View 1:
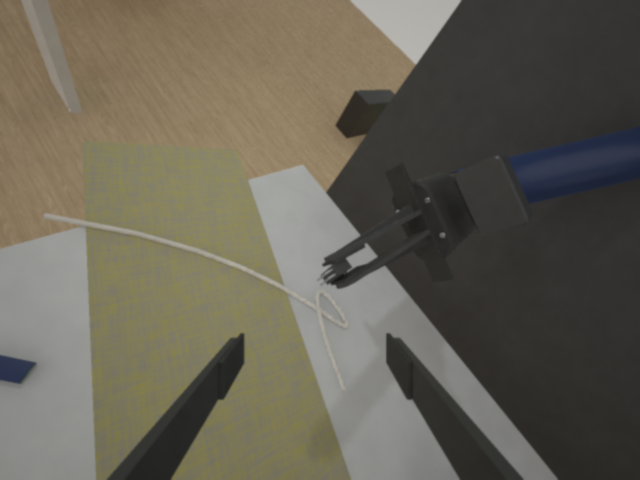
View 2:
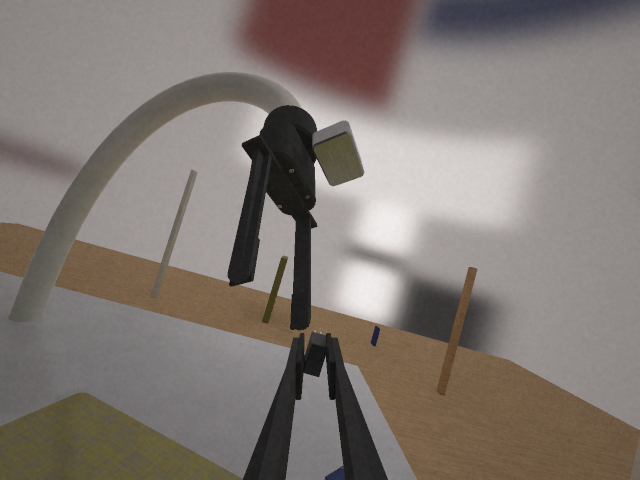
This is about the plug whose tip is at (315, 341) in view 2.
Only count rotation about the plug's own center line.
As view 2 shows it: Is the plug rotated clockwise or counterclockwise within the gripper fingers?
clockwise
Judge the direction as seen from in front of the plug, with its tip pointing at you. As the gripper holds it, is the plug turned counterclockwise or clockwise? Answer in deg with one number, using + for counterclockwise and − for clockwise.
16
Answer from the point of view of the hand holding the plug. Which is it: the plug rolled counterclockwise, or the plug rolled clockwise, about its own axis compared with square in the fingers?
clockwise
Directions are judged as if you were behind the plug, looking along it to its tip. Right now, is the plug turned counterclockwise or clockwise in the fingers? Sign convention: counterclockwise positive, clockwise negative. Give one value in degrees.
-16
